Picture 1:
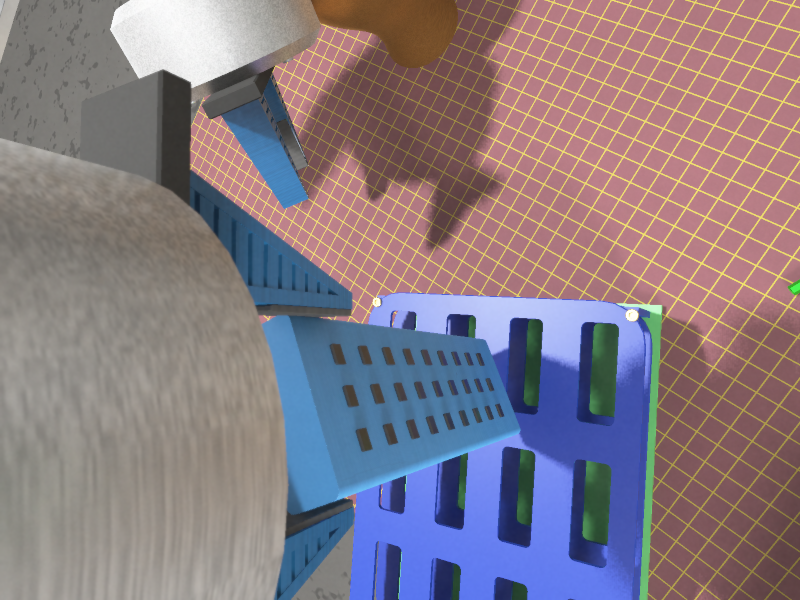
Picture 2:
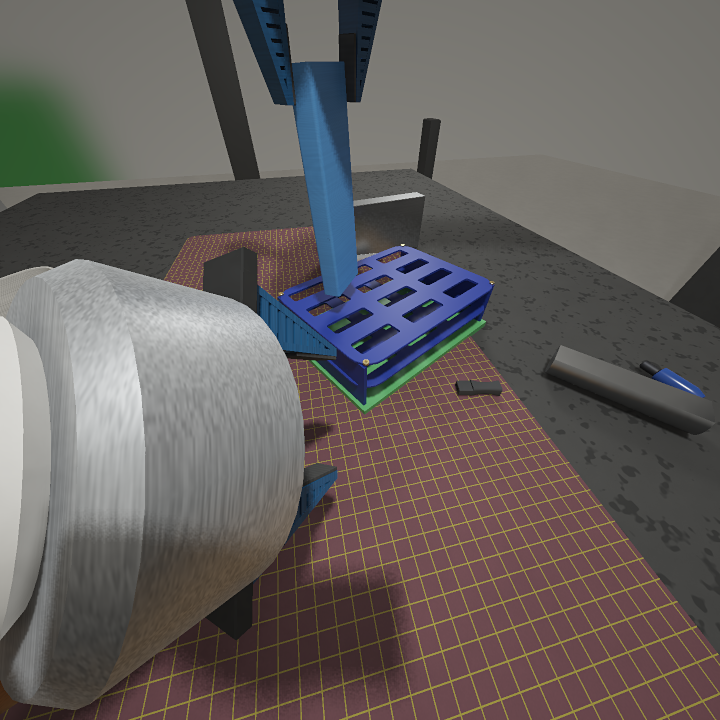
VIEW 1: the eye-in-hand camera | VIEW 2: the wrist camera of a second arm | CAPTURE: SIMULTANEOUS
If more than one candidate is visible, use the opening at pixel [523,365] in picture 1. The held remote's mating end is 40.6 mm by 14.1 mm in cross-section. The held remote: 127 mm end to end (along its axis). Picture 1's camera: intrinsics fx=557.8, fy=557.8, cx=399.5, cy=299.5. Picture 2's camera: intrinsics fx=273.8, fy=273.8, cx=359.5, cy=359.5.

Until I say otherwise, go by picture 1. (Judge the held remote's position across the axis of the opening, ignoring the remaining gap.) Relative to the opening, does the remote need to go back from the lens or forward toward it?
Forward toward the lens, 11 mm.

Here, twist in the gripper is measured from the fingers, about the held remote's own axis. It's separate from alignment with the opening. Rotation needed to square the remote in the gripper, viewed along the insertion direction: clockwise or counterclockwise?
Clockwise

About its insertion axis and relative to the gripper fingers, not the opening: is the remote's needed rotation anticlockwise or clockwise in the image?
clockwise

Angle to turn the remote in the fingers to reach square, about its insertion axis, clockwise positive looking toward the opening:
+22°

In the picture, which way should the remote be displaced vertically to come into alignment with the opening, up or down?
Up

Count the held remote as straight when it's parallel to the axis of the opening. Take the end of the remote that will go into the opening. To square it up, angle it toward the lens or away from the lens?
Toward the lens

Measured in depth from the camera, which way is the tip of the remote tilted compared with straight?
Away from the camera

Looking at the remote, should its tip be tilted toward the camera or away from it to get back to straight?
toward

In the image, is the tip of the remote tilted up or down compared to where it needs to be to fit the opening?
down

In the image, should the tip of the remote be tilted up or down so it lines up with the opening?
up

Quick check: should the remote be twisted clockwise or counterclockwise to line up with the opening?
clockwise
